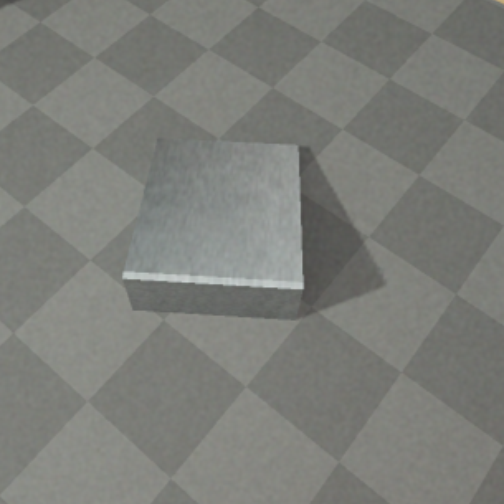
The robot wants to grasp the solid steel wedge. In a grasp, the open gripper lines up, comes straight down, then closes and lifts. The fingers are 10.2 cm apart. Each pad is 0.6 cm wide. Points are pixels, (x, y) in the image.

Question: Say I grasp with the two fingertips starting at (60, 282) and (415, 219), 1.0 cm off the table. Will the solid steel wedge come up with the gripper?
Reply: Yes.
